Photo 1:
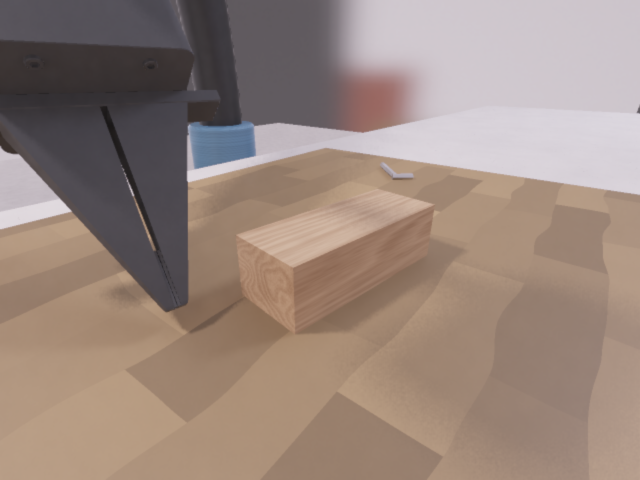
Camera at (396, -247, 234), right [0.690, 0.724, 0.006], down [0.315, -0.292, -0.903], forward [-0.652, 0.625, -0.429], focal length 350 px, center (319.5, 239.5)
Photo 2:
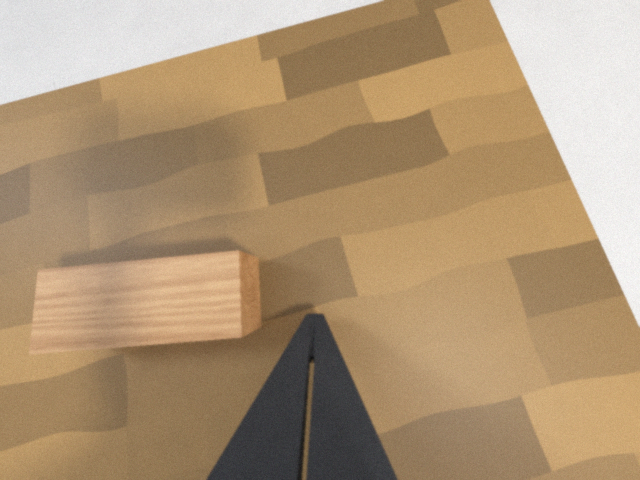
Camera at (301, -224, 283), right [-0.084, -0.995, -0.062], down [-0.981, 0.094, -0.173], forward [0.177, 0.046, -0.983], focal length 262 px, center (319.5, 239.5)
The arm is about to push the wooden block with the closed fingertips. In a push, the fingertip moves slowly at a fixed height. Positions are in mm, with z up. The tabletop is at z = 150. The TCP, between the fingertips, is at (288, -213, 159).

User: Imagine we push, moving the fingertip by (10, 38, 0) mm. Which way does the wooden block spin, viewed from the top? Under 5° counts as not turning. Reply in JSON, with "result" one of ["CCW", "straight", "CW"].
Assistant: {"result": "straight"}

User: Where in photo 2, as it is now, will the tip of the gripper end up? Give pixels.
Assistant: (234, 300)

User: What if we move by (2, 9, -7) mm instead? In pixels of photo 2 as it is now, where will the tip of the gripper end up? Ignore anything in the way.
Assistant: (297, 312)

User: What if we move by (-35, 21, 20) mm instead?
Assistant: (262, 425)

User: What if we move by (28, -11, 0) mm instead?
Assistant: (332, 254)

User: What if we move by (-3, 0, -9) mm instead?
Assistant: (317, 320)
